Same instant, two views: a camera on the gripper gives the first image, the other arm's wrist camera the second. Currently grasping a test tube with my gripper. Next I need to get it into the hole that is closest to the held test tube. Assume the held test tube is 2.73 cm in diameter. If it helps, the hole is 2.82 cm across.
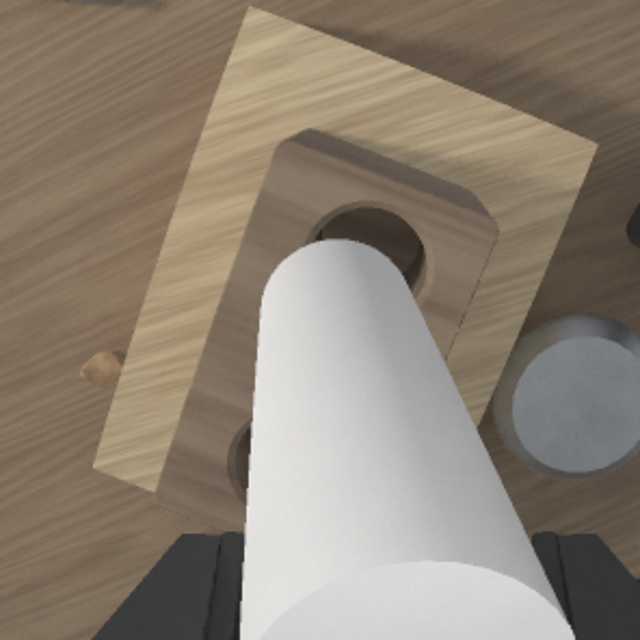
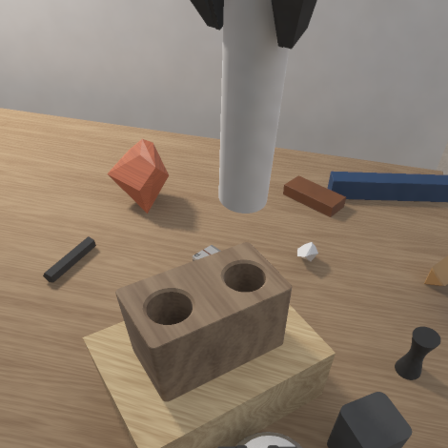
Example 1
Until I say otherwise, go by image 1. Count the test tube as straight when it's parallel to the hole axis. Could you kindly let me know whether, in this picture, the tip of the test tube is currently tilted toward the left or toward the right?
The tip is tilted toward the left.
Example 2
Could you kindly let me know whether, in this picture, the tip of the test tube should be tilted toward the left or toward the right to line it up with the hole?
The tip should be tilted toward the right.
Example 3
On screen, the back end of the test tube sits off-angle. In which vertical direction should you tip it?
Up
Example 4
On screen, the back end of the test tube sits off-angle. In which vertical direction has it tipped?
Down
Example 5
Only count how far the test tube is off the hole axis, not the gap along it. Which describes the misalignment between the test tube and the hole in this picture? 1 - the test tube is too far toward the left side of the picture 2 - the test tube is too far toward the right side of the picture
1
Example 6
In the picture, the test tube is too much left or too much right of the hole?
Too much left
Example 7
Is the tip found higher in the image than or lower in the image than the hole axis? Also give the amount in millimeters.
higher, 2.1 mm
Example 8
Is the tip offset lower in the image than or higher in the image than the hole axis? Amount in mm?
higher, 2.1 mm
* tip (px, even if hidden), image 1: (336, 312)
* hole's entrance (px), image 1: (367, 267)
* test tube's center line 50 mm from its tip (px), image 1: (357, 422)
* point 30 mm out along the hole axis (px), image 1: (364, 295)
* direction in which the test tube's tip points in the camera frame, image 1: [-0.11, -0.27, 0.96]
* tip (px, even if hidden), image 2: (242, 198)
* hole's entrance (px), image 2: (244, 275)
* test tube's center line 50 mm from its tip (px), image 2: (250, 108)
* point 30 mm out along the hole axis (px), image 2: (246, 237)
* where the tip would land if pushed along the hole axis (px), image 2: (241, 270)
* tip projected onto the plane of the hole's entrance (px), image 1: (348, 258)
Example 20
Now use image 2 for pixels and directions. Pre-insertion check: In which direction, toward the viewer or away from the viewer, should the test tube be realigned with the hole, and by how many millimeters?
Toward the viewer, 4.3 mm
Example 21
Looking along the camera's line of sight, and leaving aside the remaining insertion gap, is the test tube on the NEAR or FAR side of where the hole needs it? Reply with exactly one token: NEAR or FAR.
FAR
